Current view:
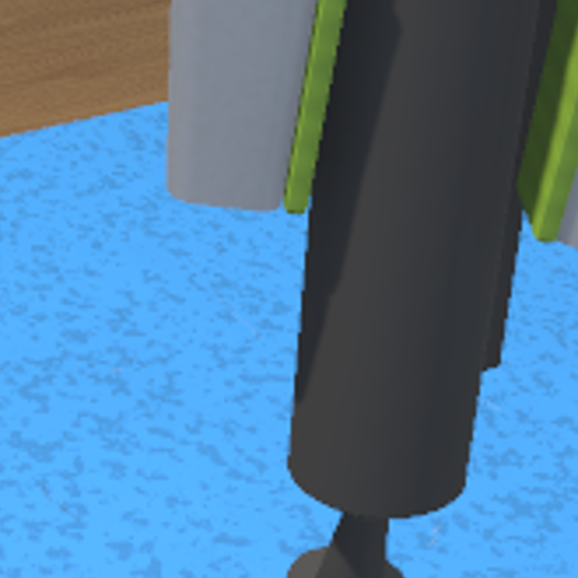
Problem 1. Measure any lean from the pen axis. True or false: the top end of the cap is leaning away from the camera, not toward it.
True
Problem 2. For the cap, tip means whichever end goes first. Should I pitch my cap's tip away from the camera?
Yes.
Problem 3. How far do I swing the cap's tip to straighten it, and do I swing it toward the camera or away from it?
4°, away from the camera
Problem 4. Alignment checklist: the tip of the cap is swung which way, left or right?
right
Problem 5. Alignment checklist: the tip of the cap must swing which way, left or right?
left
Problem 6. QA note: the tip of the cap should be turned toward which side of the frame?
Left
